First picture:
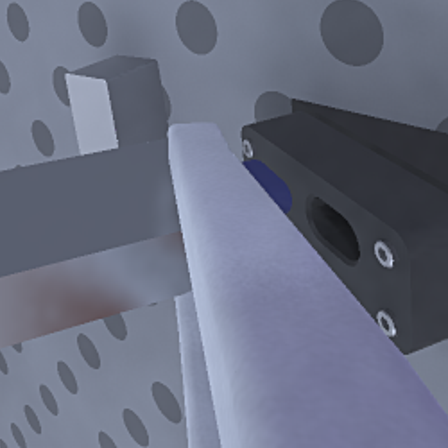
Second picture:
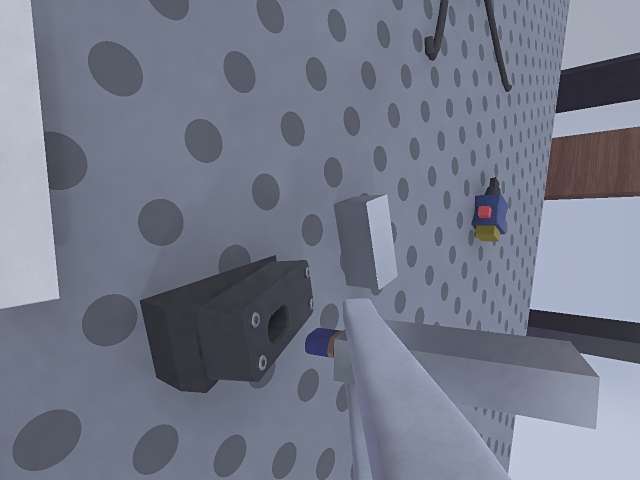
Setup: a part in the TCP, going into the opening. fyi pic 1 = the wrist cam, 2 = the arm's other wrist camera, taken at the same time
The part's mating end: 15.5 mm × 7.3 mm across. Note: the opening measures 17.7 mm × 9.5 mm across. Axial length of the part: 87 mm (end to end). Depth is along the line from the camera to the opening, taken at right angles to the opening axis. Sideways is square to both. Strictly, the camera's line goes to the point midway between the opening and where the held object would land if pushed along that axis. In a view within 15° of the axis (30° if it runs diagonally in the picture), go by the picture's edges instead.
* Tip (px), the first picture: (271, 185)
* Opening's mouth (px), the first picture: (330, 229)
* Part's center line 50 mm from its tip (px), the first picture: (44, 240)
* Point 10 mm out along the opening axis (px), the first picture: (289, 242)
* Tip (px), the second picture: (312, 340)
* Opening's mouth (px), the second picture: (279, 323)
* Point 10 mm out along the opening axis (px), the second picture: (304, 324)
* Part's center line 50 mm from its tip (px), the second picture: (450, 360)
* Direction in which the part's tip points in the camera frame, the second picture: [-0.93, -0.04, 0.36]
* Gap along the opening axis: 9.5 mm
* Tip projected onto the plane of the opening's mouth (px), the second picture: (289, 339)
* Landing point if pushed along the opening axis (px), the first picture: (309, 174)

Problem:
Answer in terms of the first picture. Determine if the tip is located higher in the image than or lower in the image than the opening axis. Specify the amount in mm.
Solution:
Higher, 11.9 mm

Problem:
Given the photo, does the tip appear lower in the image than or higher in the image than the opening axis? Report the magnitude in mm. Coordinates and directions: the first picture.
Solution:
Higher, 11.9 mm

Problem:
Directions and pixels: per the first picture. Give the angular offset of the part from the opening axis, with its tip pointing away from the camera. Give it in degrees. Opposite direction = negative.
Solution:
7

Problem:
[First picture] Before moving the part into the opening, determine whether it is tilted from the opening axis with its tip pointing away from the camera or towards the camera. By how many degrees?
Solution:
Away, 7°

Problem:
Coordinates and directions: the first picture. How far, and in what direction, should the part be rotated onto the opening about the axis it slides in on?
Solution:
8 degrees counterclockwise

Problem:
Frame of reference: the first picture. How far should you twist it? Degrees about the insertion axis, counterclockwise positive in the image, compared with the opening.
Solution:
+8

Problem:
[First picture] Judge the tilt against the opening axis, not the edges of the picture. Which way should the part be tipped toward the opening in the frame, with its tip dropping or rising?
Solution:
rising

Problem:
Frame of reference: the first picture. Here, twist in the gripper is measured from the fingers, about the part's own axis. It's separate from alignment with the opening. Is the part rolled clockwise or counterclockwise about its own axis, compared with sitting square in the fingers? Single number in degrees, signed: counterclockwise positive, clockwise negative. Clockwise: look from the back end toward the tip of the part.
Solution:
-8

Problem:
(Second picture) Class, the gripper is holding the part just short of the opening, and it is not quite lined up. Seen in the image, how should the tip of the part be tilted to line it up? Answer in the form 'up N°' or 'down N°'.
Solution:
down 7°
